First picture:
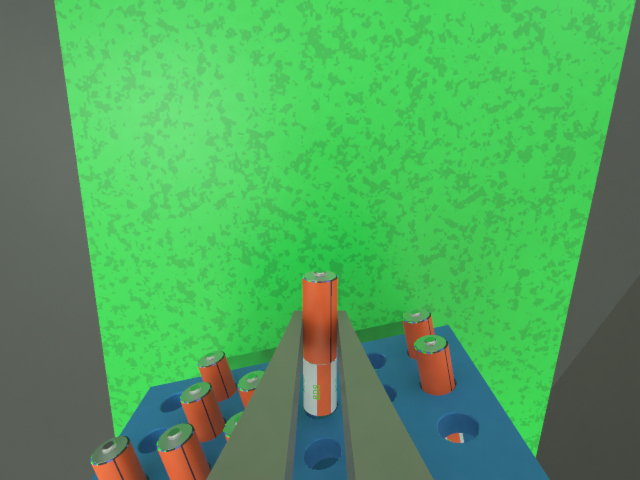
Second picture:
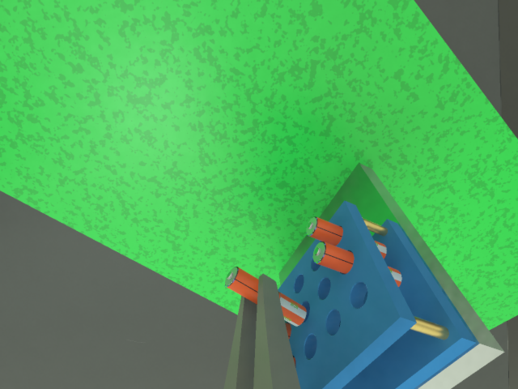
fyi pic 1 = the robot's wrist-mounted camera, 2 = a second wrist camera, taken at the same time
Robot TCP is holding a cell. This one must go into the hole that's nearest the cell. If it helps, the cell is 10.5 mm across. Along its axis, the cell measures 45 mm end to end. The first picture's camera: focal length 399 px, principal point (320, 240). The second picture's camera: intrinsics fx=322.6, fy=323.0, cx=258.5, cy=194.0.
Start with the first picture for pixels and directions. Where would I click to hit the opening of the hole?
(321, 406)
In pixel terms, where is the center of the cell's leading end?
(319, 406)
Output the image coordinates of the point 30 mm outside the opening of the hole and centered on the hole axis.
(299, 327)
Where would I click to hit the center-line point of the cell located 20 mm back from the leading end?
(319, 349)
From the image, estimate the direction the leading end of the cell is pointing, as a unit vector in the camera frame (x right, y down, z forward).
[0.00, 0.97, 0.24]
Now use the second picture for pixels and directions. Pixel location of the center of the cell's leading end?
(299, 316)
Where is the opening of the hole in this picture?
(303, 311)
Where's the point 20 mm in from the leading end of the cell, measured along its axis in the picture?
(270, 298)
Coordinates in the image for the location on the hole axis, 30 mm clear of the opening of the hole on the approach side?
(252, 295)
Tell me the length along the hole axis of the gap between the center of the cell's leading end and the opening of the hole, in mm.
3.2
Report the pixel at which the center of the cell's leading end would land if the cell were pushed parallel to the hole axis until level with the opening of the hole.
(305, 317)
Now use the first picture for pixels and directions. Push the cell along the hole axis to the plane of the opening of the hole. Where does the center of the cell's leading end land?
(322, 414)
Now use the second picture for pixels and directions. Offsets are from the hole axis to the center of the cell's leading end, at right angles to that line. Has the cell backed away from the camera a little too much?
No
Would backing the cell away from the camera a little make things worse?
No
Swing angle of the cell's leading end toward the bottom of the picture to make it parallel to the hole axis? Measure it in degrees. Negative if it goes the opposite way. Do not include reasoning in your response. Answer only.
-11
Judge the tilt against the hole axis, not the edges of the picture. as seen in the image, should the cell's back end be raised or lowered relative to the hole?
it should be lowered.
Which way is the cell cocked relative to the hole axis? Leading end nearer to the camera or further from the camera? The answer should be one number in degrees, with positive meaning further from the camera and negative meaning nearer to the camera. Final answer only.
8
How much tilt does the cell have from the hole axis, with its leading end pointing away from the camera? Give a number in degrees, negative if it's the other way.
8
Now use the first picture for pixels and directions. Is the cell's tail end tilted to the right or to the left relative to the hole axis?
right
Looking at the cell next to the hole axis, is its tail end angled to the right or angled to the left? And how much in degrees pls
13° right
